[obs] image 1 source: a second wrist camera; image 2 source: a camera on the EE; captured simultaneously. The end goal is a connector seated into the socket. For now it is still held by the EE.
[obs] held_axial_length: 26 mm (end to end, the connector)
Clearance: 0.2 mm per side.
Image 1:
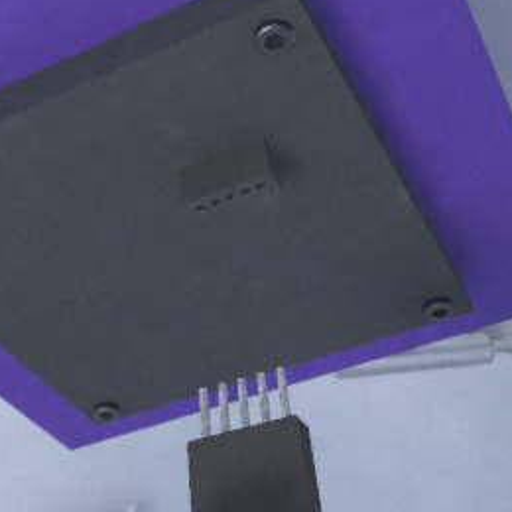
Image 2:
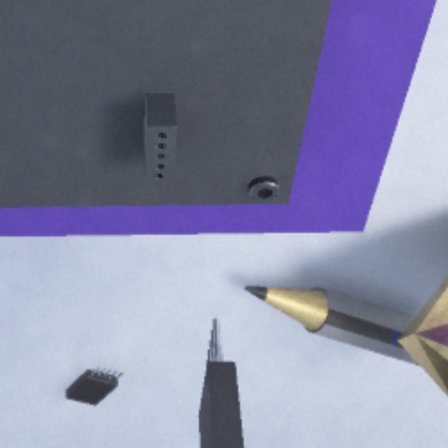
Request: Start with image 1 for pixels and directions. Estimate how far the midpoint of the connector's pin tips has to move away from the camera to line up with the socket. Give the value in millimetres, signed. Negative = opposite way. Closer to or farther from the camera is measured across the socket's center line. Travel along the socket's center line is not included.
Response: 5.0
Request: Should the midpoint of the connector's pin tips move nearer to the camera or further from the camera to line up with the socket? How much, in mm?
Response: 5.0 mm further
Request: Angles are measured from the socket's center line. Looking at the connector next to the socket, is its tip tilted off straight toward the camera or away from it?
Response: Its tip is tilted off toward the camera.
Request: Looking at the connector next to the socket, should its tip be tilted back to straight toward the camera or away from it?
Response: Its tip should be tilted back away from the camera.
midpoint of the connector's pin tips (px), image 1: (241, 379)
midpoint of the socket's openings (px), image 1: (231, 197)
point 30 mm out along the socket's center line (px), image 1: (255, 381)
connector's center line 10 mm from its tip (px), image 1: (250, 464)
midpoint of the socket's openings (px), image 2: (160, 157)
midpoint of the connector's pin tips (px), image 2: (212, 341)
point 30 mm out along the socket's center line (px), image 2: (172, 324)
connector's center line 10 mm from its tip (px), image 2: (218, 415)
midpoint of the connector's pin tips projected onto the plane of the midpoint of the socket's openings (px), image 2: (192, 157)
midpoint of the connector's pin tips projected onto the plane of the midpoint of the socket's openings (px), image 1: (217, 177)
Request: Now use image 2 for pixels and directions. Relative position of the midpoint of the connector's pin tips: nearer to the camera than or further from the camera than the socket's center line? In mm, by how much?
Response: 0.7 mm further
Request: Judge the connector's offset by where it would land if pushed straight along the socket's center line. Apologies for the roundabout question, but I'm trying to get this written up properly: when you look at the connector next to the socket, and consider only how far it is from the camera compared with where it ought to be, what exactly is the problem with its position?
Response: It's too far from the camera
